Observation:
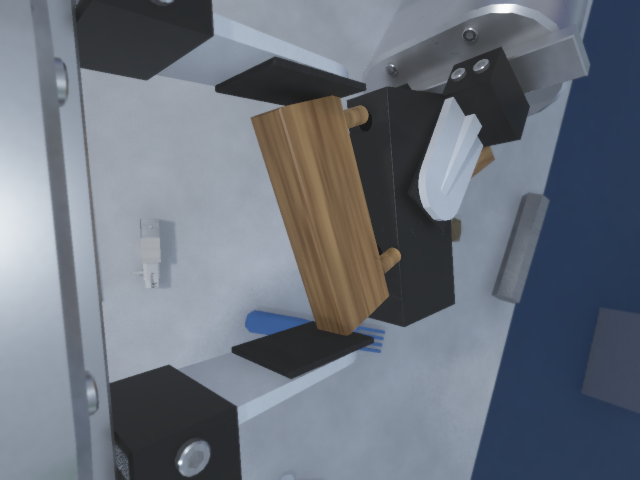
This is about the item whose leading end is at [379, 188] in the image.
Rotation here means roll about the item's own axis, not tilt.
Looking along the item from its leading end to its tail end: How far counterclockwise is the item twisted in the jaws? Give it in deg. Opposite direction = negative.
-2
